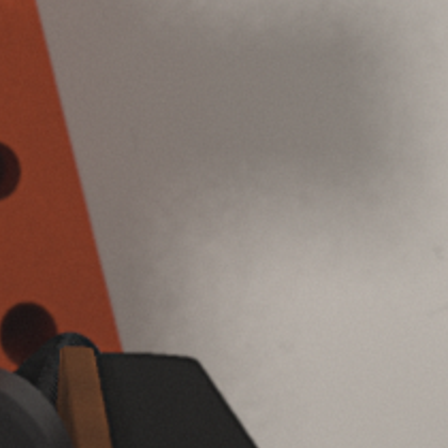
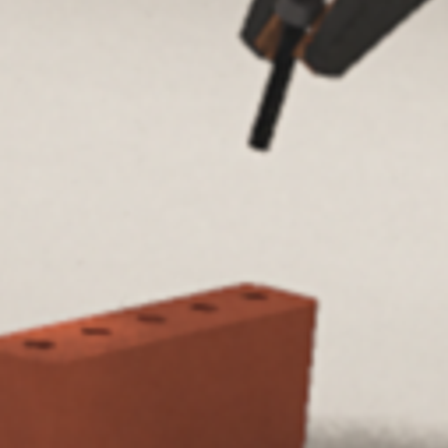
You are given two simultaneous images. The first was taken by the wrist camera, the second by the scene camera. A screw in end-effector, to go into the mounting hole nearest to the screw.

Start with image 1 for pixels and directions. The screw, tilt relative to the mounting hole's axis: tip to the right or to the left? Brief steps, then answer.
Tip at [73, 368]
20 mm back along its center line: [17, 434]
If it were straight, that would be at [125, 440]
The difference has a component of 105.5 px to the left
At about 17.98 px/mm, that's 105.5 / 17.98 = 5.9 mm
Its rear end leans asin(5.9 / 20) = 17° that way, so its tip points to the right
Final answer: Right
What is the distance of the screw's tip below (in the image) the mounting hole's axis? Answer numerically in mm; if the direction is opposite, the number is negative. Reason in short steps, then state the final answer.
Tip at [73, 368], mounting hole at [28, 335]
Gap along the axis ≈ 29.7 mm
Pushed straight in, it lands at [30, 309]
Its miss has a component of 25.8 px toward the top of the picture
Scale that way ≈ 11.39 px/mm
Offset = 25.8 / 11.39 = 2.3 mm
Final answer: -2.3
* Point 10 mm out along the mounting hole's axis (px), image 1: [40, 354]
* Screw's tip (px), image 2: [258, 147]
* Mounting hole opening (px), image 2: [254, 296]
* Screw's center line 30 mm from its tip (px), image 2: [301, 8]
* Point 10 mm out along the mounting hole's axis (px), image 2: [258, 246]
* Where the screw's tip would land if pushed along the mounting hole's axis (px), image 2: [244, 297]
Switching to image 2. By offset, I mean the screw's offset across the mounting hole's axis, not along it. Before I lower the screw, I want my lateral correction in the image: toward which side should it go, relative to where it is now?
The right.
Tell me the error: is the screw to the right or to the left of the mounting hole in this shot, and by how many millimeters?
To the left, 1.9 millimeters
